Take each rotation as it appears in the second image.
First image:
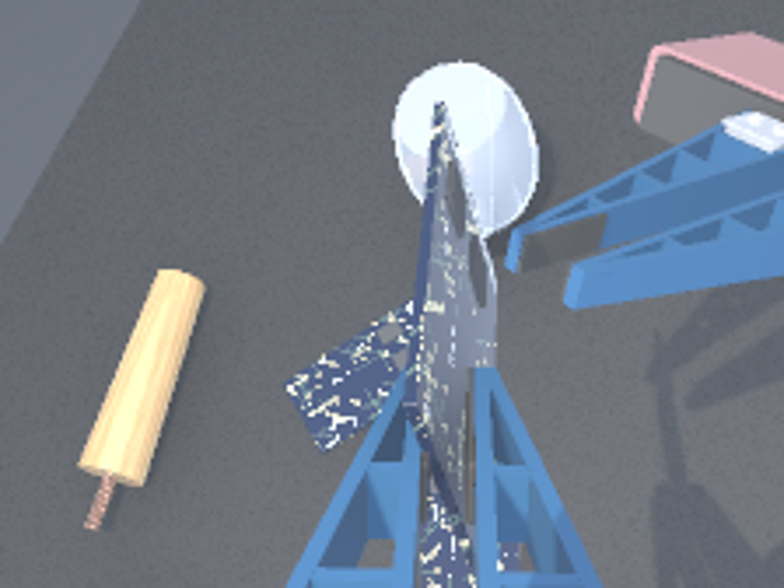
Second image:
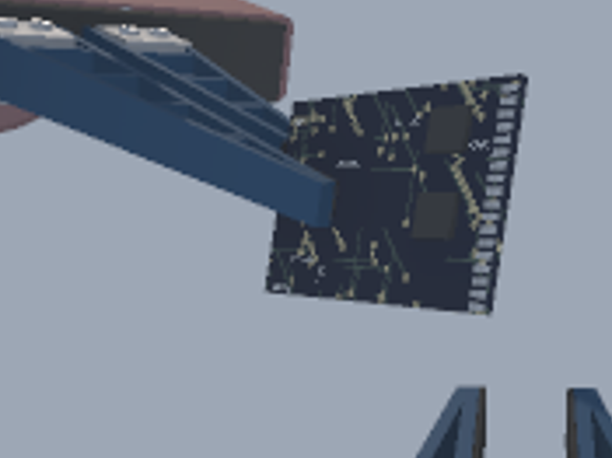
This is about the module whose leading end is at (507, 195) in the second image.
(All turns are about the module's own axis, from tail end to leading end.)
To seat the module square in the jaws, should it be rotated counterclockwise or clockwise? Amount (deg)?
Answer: counterclockwise, 15°

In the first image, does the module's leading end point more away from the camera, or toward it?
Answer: away
